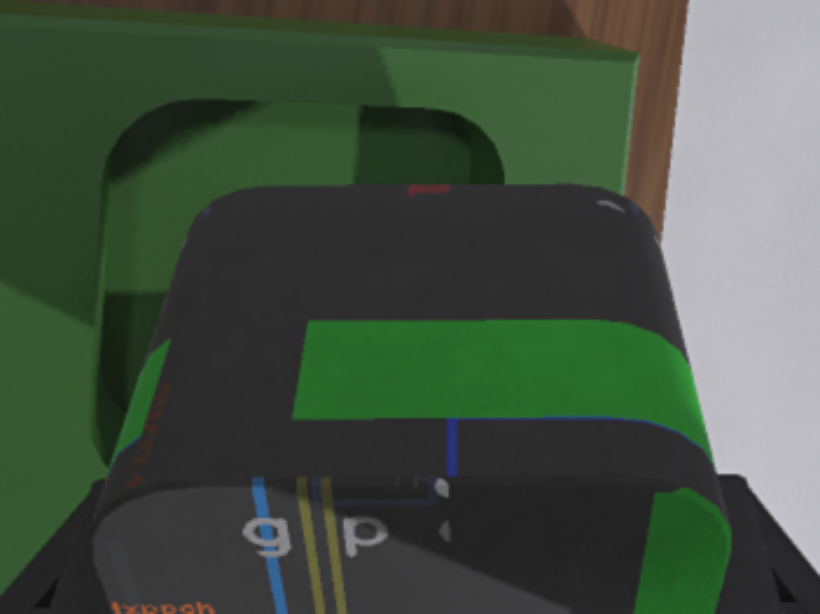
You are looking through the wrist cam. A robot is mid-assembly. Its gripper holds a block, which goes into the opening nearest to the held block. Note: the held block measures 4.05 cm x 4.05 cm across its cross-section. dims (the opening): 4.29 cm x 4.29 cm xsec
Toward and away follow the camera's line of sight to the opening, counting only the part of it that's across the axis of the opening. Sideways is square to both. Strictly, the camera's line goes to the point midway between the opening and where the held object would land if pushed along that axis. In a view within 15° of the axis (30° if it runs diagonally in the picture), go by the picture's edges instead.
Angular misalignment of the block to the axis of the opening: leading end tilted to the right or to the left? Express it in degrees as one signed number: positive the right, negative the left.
22.2
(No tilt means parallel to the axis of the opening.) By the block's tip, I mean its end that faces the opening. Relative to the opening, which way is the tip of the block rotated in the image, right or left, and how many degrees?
Right, 22.2 degrees
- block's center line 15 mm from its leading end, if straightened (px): [470, 428]
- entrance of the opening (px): [306, 299]
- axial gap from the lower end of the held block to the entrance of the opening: 18.2 mm
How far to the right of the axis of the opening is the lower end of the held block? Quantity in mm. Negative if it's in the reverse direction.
8.7
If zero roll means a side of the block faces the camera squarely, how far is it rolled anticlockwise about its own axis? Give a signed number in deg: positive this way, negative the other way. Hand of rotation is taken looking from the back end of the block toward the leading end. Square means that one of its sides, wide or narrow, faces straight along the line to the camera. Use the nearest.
2.5
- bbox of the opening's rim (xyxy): [85, 94, 512, 500]
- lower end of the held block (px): [426, 349]
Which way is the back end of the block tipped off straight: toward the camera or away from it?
The back end is tipped away from the camera.
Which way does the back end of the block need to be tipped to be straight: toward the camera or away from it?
The back end needs to be tipped toward the camera.
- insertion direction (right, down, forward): [-0.27, -0.13, 0.95]
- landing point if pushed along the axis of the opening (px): [387, 281]
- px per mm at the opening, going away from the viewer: 8.7
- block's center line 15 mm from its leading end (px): [421, 499]
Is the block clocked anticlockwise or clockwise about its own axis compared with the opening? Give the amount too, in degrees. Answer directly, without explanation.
anticlockwise, 9.0°
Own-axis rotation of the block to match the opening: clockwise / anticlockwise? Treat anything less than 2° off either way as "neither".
clockwise
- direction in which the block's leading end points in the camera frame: [-0.01, -0.54, 0.84]
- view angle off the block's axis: 49.7°
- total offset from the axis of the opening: 9.0 mm
